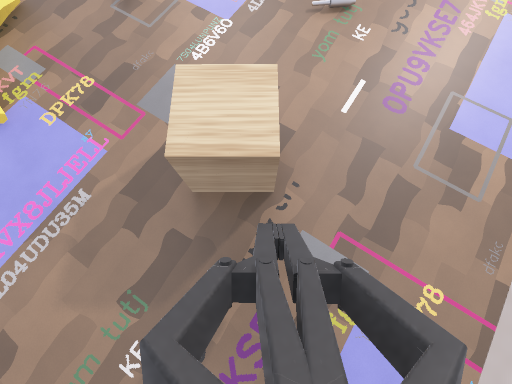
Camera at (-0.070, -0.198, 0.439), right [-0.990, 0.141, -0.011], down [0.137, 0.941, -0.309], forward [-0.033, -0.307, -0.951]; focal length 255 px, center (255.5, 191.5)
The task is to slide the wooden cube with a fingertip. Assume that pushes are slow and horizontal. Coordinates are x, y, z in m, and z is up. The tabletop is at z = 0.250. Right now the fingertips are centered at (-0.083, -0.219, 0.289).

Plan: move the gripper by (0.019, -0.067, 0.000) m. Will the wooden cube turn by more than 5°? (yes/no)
no
